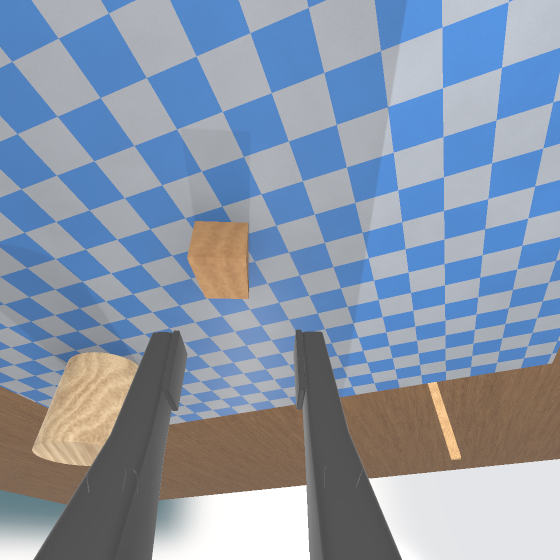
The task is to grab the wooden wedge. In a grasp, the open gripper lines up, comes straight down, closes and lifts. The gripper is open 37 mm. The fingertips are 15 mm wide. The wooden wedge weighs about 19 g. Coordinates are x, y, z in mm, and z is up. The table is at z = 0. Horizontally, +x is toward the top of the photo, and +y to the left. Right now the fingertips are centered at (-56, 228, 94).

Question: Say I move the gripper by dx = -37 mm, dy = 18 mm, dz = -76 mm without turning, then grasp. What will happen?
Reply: It's held firmly, and lifts cleanly.

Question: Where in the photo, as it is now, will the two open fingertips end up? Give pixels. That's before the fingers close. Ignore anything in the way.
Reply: (185, 258) and (252, 258)

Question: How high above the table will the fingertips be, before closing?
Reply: 18 mm

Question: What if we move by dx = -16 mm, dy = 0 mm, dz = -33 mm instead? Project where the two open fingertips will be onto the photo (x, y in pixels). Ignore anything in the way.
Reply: (203, 294) and (289, 294)

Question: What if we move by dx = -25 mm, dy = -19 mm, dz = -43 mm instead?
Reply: (250, 290) and (329, 290)
